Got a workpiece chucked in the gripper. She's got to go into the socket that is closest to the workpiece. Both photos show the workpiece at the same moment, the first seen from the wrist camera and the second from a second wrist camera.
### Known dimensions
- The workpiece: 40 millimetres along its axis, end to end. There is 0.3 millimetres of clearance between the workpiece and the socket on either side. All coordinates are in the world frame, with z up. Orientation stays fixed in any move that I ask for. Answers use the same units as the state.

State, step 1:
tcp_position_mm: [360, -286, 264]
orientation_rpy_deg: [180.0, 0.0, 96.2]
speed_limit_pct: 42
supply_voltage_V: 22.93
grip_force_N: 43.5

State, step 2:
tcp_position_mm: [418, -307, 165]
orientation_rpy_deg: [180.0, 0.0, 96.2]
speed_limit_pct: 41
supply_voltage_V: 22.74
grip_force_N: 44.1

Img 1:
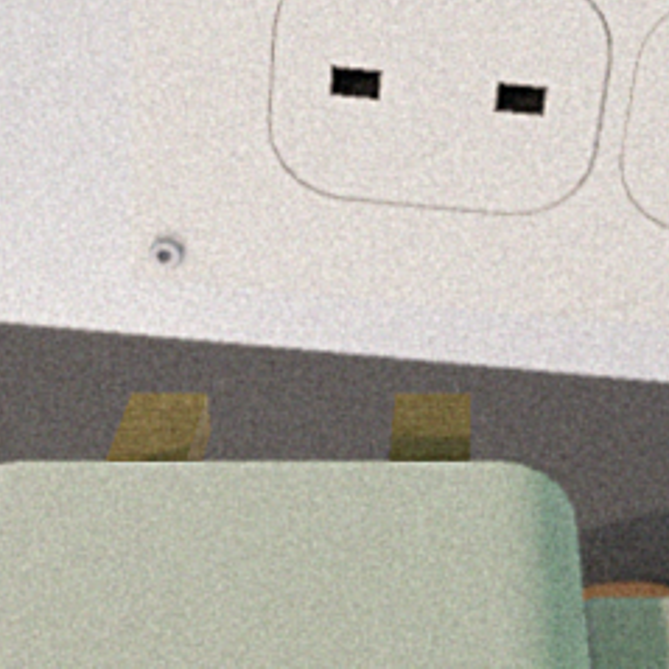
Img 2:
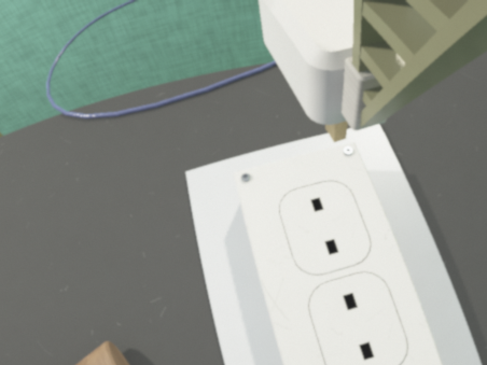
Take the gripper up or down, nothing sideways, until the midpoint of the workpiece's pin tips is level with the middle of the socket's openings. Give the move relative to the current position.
[0, 0, -66]
